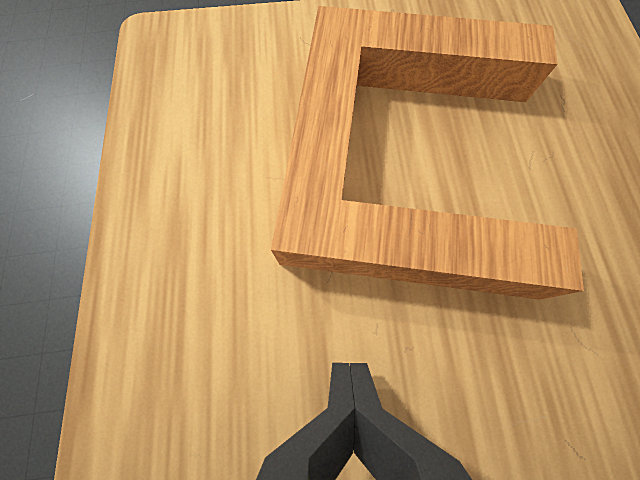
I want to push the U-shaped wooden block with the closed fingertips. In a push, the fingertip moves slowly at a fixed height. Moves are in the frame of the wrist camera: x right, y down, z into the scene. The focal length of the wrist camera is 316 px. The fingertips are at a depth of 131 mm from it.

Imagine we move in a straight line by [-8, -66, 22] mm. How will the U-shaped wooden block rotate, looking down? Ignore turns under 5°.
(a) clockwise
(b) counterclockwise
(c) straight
a

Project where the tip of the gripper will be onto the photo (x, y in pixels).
[328, 225]

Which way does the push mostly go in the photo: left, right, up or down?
up
